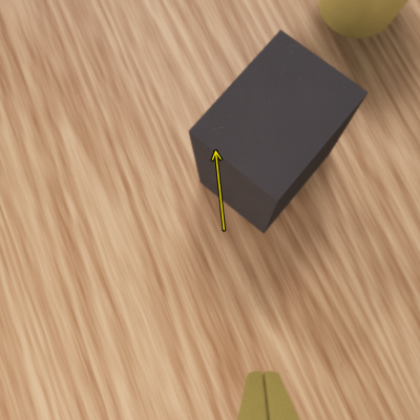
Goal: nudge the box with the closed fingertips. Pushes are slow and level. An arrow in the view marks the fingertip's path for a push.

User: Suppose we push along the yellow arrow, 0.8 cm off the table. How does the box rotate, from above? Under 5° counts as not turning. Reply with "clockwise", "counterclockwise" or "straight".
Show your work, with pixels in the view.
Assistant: The push goes from (224, 230) to (215, 151).
In the view, it goes mostly up.
The center of mass is at (271, 144). Projected to the push's height, it's at (266, 164).
The push's line passes left of the center of mass.
Pushing up, left of the center of mass, turns it clockwise.
Answer: clockwise
